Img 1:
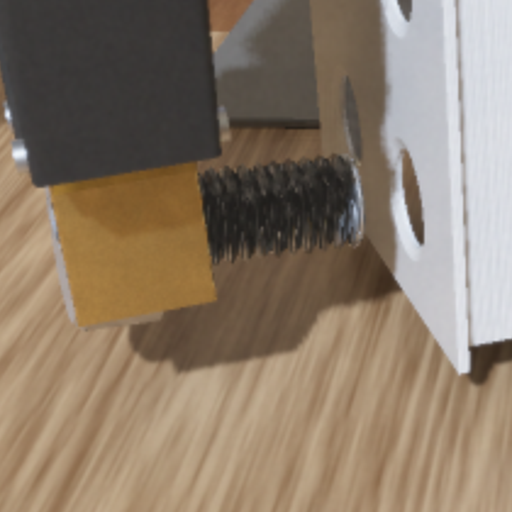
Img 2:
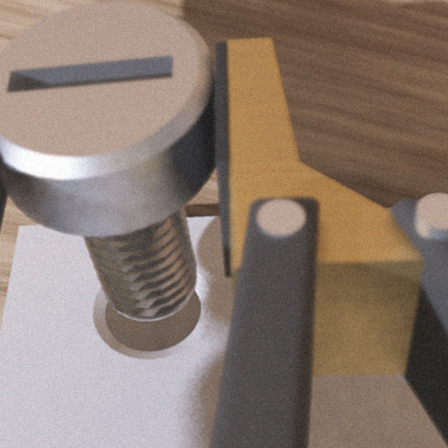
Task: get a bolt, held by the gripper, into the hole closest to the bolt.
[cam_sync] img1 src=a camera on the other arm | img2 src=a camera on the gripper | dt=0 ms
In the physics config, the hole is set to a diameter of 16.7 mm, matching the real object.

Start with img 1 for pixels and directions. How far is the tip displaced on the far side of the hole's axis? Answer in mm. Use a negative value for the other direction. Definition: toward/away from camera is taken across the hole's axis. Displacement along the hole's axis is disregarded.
0.4
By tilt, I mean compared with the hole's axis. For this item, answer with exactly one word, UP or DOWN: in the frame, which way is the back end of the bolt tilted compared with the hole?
UP
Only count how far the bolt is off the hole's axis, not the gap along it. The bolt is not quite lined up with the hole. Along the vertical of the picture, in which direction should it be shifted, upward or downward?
Downward
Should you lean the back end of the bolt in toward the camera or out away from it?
away
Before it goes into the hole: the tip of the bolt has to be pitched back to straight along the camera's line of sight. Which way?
Toward the lens
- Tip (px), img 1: (352,199)
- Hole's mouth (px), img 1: (405,199)
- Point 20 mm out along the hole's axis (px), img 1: (287,218)
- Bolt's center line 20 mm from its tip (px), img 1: (232,214)
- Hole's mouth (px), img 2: (152,306)
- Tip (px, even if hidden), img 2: (151,281)
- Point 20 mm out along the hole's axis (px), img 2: (135,234)
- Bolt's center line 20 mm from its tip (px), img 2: (129,207)
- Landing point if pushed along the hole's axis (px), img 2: (157,311)
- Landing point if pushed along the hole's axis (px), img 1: (403,191)
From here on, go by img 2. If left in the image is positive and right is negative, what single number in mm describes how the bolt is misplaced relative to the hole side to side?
-0.7 mm
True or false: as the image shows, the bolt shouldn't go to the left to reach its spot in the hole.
False
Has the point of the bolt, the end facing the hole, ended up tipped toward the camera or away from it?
Away from it
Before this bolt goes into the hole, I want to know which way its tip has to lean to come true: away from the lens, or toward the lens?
Toward the lens
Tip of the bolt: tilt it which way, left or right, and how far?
2° to the left
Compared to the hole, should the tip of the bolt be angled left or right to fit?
Left.
